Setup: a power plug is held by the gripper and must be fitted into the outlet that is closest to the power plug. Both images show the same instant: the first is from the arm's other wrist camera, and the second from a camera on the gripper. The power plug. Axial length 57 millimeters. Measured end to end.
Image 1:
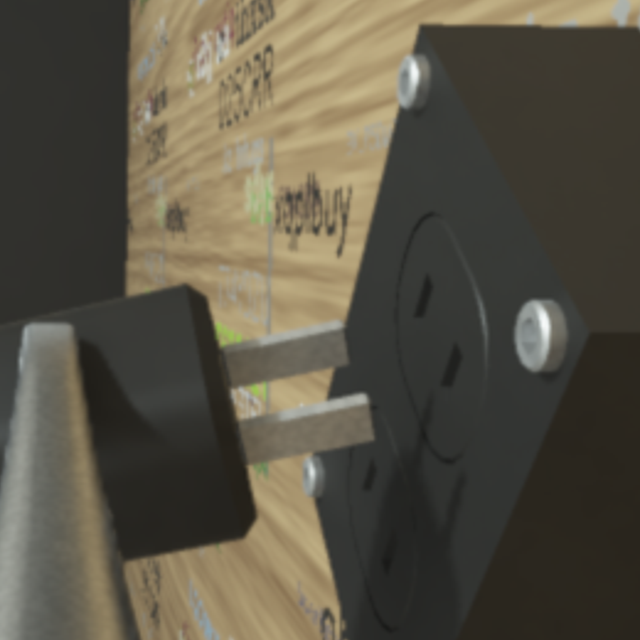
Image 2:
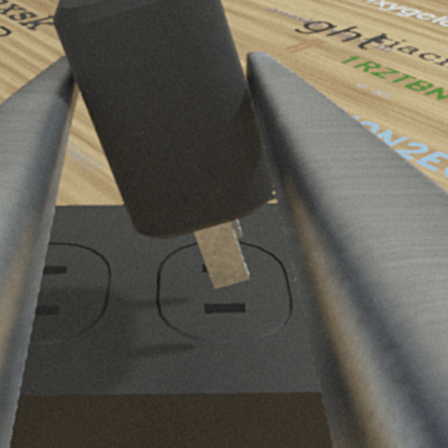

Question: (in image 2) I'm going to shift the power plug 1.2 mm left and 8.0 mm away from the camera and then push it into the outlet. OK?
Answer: Not yet. Swing the power plug's rear end 16.8° right, pivoting on its tip. Then make that move, and push it straight in.
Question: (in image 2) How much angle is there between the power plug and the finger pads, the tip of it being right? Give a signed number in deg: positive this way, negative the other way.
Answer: +17.0
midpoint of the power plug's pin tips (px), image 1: [360, 377]
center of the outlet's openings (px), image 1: [436, 335]
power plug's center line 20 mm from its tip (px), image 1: [193, 413]
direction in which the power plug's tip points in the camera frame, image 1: [0.96, -0.23, -0.15]
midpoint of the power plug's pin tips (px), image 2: [229, 261]
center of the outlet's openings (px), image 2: [223, 287]
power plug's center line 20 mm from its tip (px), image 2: [196, 168]
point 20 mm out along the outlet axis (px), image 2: [223, 196]
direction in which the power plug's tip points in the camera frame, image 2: [0.30, 0.89, 0.35]
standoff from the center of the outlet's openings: 11.4 mm
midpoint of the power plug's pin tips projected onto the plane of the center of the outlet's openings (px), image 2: [228, 314]
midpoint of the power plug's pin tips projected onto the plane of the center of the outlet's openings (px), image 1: [456, 378]
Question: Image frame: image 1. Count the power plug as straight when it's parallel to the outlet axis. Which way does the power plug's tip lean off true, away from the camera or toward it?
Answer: Toward
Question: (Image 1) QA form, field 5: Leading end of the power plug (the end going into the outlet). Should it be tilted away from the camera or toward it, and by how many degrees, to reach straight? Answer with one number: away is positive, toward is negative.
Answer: 11.2°
